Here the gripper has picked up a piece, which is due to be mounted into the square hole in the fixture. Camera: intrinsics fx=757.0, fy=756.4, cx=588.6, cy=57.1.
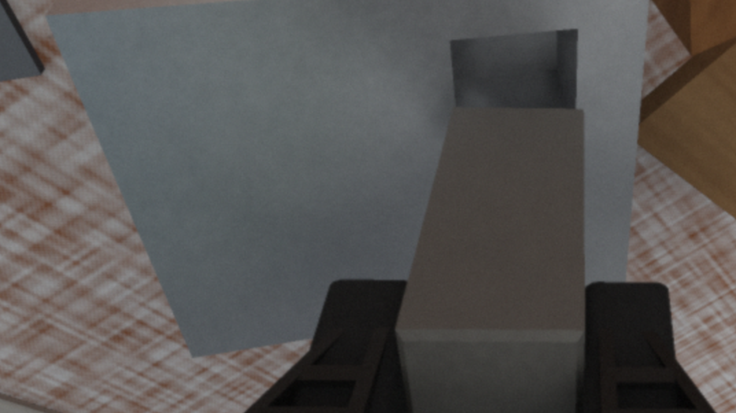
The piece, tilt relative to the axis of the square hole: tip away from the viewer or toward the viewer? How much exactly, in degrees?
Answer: away, 5 degrees

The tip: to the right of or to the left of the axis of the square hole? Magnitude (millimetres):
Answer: left, 1.9 mm

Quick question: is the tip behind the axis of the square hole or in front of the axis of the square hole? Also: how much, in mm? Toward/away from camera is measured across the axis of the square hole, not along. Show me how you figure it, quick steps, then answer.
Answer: Tip at [520, 156], square hole at [516, 86]
Gap along the axis ≈ 9.9 mm
Pushed straight in, it lands at [511, 117]
Its miss has a component of 29.5 px away from the viewer
Scale that way ≈ 4.83 px/mm
Offset = 29.5 / 4.83 = 6.1 mm
Answer: behind, 6.1 mm

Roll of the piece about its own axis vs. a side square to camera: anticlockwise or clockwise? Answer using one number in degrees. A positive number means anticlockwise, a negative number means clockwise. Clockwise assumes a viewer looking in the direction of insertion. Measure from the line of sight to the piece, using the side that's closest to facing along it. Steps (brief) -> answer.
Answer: Across its tip, its midline runs from [463, 156] to [577, 157]
Square to the camera, that would run from [463, 150] to [577, 162]
So it's rolled about 6° anticlockwise
Answer: +6

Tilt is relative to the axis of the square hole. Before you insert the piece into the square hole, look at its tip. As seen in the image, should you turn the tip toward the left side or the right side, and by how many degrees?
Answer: The left side, 11 degrees
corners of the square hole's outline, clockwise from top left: [449, 40], [578, 28], [575, 127], [458, 141]
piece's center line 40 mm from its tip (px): [495, 381]
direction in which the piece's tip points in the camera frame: [-0.01, -0.51, 0.86]
